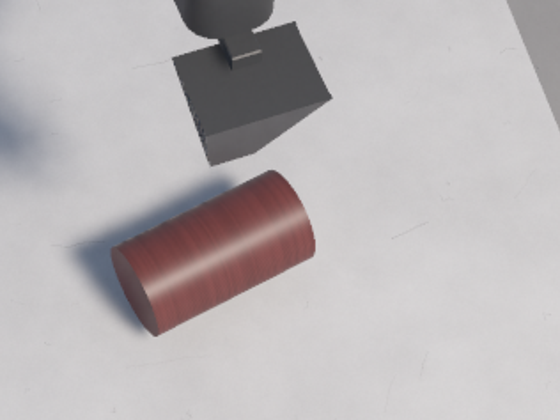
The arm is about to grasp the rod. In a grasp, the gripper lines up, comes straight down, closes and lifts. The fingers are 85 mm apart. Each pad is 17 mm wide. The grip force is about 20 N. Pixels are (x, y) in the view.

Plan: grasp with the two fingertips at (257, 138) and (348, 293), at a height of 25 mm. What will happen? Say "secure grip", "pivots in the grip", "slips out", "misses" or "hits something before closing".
secure grip
